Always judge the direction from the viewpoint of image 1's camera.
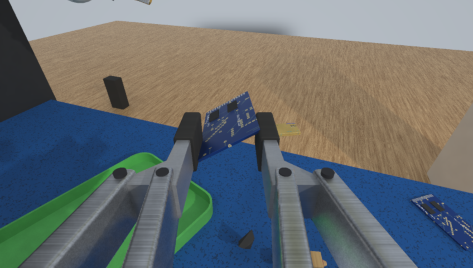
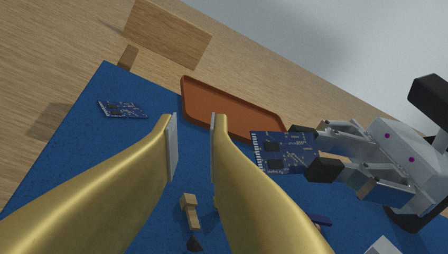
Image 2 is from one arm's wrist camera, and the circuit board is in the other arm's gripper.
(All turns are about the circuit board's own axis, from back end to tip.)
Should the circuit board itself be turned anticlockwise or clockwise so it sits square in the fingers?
clockwise
